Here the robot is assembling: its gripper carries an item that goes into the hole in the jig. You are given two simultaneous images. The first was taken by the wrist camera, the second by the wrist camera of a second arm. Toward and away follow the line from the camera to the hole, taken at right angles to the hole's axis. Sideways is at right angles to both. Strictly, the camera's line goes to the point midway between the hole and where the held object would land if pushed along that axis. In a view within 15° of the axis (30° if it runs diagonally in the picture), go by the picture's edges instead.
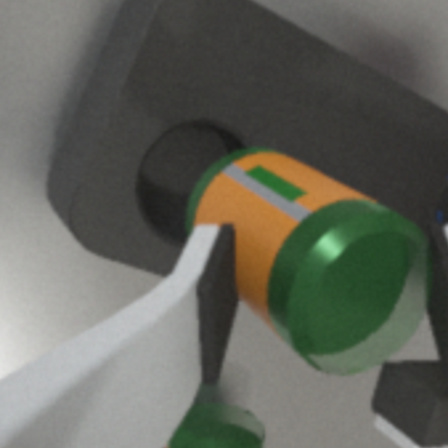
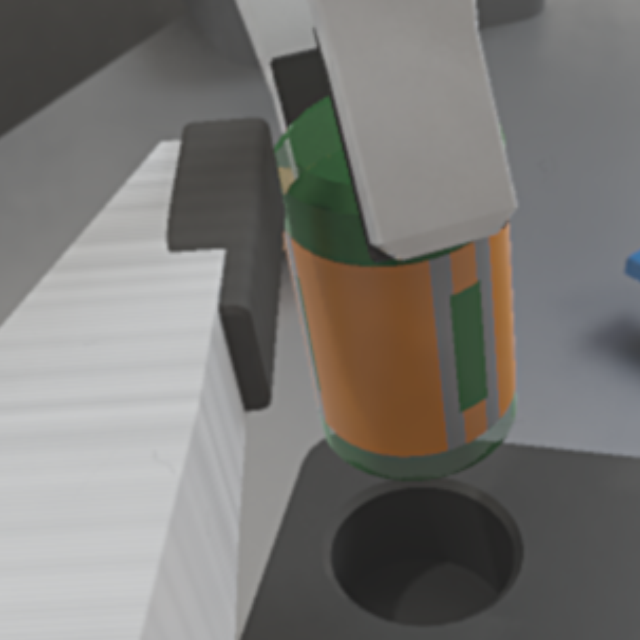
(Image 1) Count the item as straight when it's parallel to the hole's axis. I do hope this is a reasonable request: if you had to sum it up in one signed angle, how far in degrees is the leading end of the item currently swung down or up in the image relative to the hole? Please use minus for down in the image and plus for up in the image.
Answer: +3°
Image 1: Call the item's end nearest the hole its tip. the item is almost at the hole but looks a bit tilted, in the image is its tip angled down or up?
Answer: its tip is angled up.
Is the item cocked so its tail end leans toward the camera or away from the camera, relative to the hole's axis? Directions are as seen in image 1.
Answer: Away
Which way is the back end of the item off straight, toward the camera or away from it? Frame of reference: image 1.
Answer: Away from the camera, by 5°.
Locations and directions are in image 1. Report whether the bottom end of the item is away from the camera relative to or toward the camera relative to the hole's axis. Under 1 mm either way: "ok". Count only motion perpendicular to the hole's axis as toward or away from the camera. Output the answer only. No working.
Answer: ok
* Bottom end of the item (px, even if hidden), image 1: (245, 210)
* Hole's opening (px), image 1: (201, 185)
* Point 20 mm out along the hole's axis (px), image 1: (238, 205)
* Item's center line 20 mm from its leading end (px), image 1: (299, 248)
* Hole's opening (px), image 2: (422, 546)
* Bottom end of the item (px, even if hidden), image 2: (419, 419)
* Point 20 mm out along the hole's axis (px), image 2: (421, 434)
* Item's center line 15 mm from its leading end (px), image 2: (408, 325)
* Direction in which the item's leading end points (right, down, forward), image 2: [0.10, 0.76, 0.64]
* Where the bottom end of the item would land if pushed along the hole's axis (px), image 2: (420, 548)
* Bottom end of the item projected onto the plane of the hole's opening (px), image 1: (202, 187)
